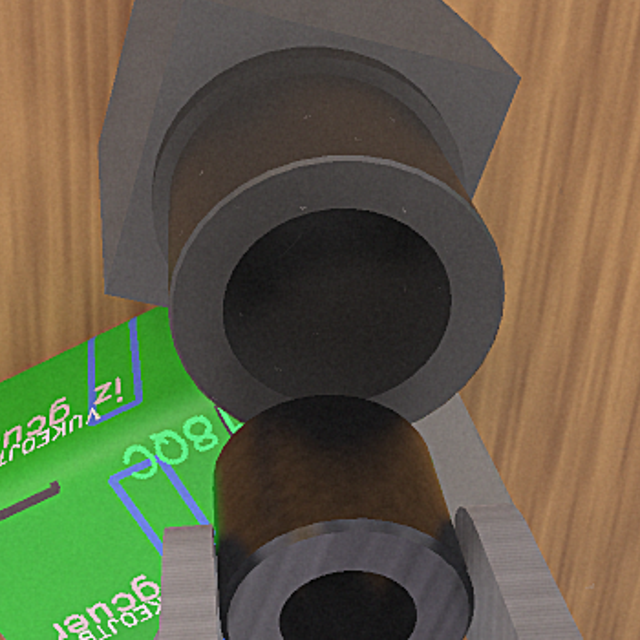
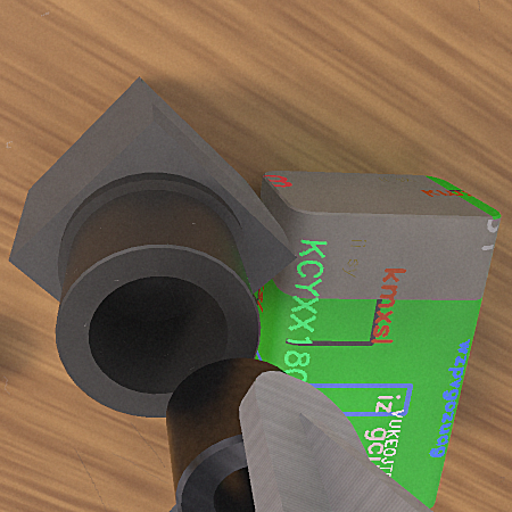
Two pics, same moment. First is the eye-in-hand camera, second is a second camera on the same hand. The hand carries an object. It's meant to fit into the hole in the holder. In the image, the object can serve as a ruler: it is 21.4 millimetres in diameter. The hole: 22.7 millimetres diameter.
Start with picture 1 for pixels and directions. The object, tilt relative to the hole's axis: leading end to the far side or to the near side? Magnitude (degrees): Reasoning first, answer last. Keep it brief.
If it were straight, the object would be seen about 43° from end-on
It's seen about 46° from end-on
Its back end leans 46 - 43 = 3° to the far side, so its leading end points to the near side
Final answer: near side, 3 degrees
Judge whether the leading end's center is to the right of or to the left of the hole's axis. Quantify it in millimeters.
left, 5.1 mm
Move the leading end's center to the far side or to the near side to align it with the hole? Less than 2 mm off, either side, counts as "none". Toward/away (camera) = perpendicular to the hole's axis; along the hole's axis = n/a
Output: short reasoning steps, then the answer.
Picture 1: leading end at (322, 481), hole at (336, 309)
Picture 2: leading end at (234, 413), hole at (158, 337)
Let g be the gap along the axis, d the offset away from picture 1's camera, and s the offset to the right in picture 1
s ≈ -5.1 mm
In picture 1 it looks 15.3 mm out along the axis: 0.57 g + 0.82 d + 0.04 s = 15.3
In picture 2 it looks 11.0 mm across the axis (right is positive): 0.94 d + 0.35 s = 11.0
Solving: g = 7.6 mm, d = 13.6 mm
Final answer: near side
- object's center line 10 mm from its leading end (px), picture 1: (338, 569)
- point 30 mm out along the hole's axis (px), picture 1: (402, 551)
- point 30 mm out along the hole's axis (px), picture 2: (168, 494)
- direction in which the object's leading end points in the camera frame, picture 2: [-0.06, -0.36, 0.93]
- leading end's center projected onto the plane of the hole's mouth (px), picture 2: (227, 381)
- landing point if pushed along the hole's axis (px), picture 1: (312, 428)
